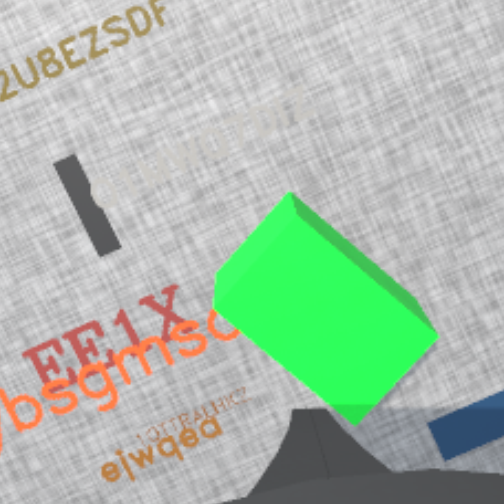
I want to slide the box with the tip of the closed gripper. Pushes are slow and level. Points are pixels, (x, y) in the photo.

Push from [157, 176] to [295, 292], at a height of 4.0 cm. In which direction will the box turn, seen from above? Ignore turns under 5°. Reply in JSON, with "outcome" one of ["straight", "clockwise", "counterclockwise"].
{"outcome": "straight"}
